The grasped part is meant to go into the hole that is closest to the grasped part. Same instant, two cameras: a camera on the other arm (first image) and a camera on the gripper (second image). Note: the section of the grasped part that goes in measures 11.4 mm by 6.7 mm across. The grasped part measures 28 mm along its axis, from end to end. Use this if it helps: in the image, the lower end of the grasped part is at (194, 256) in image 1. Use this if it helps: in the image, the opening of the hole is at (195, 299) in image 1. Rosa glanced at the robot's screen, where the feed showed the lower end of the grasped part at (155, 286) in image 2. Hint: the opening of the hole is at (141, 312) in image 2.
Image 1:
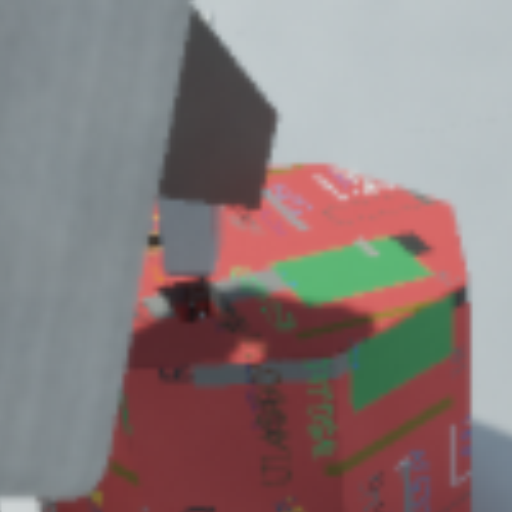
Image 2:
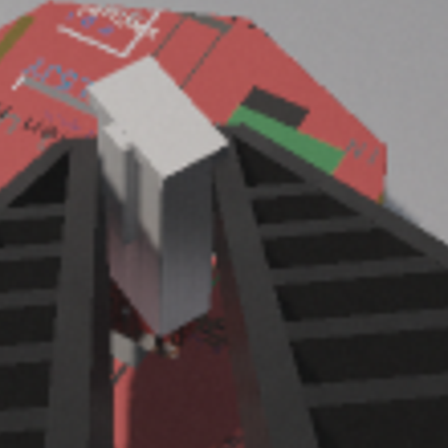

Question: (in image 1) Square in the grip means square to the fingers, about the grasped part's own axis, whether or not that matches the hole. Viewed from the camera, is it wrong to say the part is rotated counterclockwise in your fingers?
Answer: No

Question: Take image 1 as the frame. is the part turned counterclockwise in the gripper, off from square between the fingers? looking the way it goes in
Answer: yes

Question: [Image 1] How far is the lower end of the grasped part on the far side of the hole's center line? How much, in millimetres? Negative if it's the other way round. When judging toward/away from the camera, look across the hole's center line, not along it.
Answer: -2

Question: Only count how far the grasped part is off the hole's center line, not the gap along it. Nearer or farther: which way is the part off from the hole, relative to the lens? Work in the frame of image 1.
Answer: Nearer

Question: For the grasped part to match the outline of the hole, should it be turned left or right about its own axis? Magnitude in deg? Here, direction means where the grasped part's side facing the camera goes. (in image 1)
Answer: 24.8 degrees right

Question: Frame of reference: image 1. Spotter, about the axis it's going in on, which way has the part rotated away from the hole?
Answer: Clockwise

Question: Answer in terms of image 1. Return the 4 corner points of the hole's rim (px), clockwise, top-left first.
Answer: (154, 287), (205, 275), (236, 310), (183, 323)

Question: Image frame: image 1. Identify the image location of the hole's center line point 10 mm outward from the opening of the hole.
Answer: (185, 227)

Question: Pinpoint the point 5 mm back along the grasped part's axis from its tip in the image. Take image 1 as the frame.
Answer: (191, 219)

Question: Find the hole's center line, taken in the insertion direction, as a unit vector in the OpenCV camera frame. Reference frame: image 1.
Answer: [0.03, 0.80, 0.60]

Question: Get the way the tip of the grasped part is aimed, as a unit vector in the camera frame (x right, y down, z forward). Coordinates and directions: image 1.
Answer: [-0.02, 0.79, 0.61]

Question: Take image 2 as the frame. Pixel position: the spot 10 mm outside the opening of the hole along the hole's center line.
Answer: (137, 261)

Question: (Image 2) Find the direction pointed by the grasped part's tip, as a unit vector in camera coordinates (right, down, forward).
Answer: [0.03, 0.69, 0.73]

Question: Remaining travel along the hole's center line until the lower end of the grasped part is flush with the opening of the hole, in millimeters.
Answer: 7 mm

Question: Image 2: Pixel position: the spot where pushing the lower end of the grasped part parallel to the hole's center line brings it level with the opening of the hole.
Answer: (158, 320)

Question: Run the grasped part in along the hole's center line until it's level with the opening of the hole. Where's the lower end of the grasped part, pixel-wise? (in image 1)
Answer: (200, 305)
